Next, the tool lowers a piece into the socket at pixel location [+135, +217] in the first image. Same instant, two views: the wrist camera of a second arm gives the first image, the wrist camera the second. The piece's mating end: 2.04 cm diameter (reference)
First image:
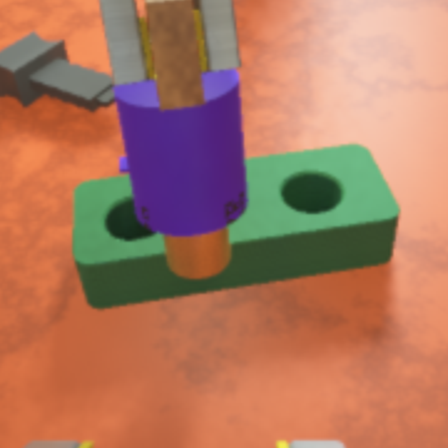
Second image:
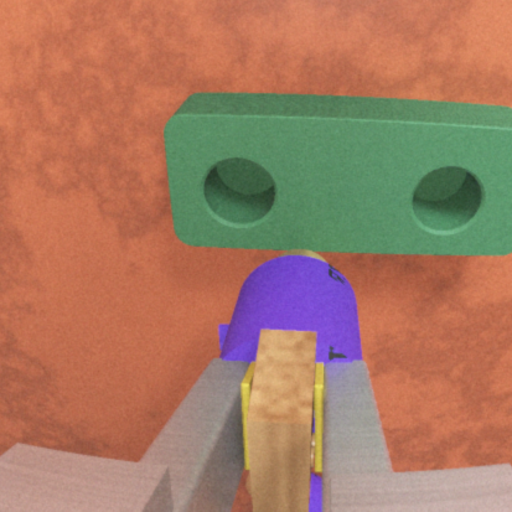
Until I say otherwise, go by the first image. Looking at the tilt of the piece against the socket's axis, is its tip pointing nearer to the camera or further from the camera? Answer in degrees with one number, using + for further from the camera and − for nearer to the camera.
-10

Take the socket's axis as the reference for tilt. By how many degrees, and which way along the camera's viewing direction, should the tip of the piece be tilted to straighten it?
10° away from the camera

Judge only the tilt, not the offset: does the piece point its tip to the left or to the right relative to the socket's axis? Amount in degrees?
0 degrees

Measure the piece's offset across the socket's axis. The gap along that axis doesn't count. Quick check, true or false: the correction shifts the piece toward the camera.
False

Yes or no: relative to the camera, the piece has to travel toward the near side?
No

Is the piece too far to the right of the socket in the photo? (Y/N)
Y

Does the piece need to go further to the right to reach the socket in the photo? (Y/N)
N
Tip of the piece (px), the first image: (199, 259)
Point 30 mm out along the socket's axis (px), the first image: (122, 148)
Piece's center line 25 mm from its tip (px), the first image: (190, 193)
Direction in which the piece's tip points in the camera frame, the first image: [0.07, 0.83, 0.55]
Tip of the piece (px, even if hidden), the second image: (300, 276)
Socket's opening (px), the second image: (238, 194)
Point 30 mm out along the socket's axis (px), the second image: (220, 249)
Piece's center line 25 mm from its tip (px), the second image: (296, 316)
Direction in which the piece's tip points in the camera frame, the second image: [0.00, -0.31, 0.95]
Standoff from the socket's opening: 2.6 mm
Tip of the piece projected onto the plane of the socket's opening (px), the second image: (300, 271)
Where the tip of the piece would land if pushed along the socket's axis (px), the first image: (199, 265)
